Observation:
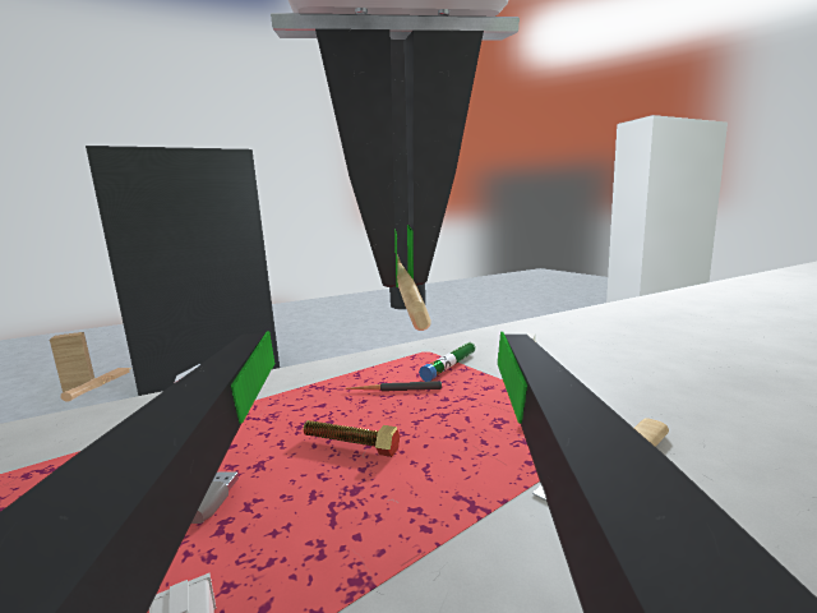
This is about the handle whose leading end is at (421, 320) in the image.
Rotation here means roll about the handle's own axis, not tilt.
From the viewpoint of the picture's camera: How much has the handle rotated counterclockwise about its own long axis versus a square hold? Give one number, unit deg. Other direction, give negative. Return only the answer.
19
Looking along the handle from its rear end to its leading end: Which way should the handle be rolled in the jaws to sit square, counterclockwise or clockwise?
counterclockwise
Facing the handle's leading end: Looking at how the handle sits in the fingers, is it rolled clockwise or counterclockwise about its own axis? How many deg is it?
counterclockwise, 19 degrees
